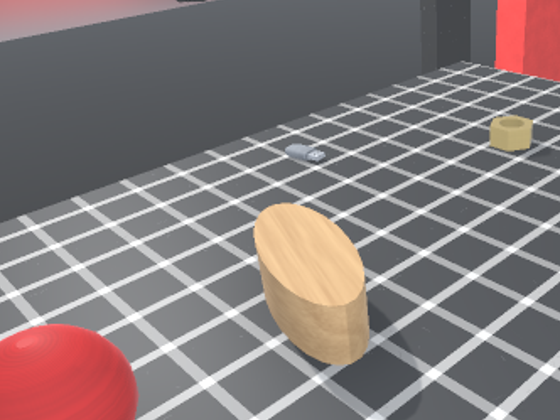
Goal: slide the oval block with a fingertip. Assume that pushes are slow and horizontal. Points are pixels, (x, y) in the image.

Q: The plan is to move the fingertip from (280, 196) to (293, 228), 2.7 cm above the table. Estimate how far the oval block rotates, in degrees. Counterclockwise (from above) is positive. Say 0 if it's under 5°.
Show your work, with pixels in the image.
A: In the image, it goes mostly down.
The center of mass is at (309, 275). Projected to the push's height, it's at (308, 267).
The push's line passes through the center of mass.
Pushing down, through the center of mass, slides it with almost no turn.
Answer: 0
